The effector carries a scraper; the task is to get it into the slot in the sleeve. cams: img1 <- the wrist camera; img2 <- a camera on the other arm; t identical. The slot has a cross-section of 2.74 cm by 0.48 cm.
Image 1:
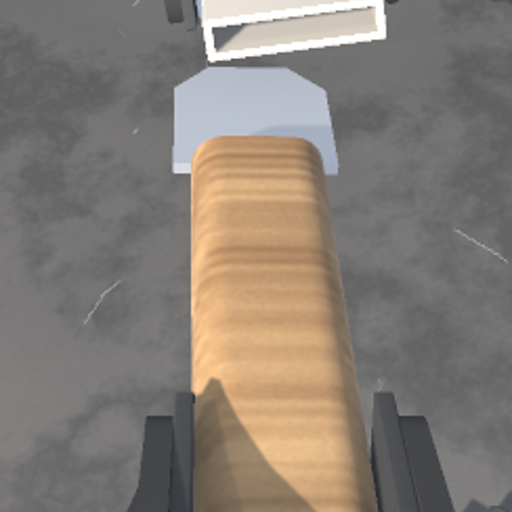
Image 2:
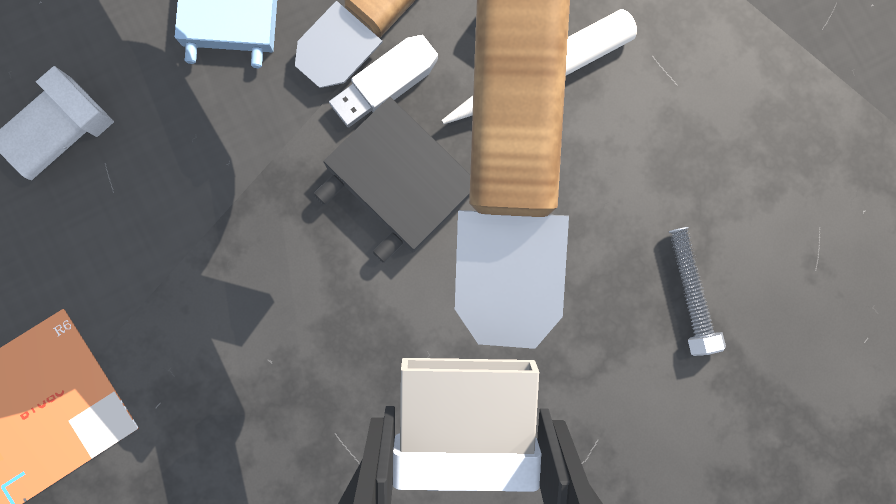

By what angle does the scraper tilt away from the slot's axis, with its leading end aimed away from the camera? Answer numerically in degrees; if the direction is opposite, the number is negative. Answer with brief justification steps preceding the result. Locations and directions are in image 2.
If it were straight, the scraper would be seen about 70° from end-on
It's seen about 72° from end-on
Its back end leans 72 - 70 = 2° away from the camera, so its leading end points towards the camera
Answer: -2
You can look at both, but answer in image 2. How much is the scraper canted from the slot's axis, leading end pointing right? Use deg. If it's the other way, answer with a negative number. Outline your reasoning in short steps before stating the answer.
Leading end at (506, 345)
50 mm back along its center line: (517, 123)
If it were straight, that would be at (517, 123)
The difference has a component of 0.7 px right
At about 4.69 px/mm, that's 0.7 / 4.69 = 0.1 mm
Its back end leans asin(0.1 / 50) = 0° that way
Answer: 0
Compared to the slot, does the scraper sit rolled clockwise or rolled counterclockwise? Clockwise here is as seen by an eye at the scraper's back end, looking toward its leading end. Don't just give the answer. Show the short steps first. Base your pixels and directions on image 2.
Across its leading end, its midline runs from (478, 343) to (535, 348)
Matched to the slot, that would run from (478, 345) to (534, 346)
So it's rolled about 10° clockwise
Answer: clockwise
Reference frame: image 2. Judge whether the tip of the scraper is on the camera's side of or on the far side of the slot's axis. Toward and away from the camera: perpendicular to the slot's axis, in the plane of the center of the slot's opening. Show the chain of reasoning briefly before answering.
Image 2: leading end at (506, 345), slot at (469, 365)
Image 1: leading end at (248, 69), slot at (295, 29)
Let g be the gap along the axis, d the offset away from image 2's camera, and s the offset to the right in image 2
s ≈ 8.2 mm
In image 2 it looks 4.7 mm out along the axis: 0.93 g + 0.37 d - 0.01 s = 4.7
In image 1 it looks 5.3 mm out along the axis: 0.42 g + 0.9 d - 0.12 s = 5.3
Solving: g = 2.9 mm, d = 5.6 mm
Answer: far side
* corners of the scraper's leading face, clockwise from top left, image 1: (209, 66), (287, 68), (286, 72), (208, 71)
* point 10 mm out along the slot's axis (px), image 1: (299, 55)
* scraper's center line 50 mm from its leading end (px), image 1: (262, 246)
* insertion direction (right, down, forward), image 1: [-0.07, -0.42, 0.90]
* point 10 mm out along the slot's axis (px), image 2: (471, 322)
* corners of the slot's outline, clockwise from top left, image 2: (408, 360), (529, 362), (532, 370), (407, 368)
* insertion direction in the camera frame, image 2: [-0.03, 0.98, 0.22]
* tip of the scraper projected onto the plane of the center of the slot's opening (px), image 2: (506, 357)
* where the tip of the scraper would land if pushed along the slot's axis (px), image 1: (247, 62)
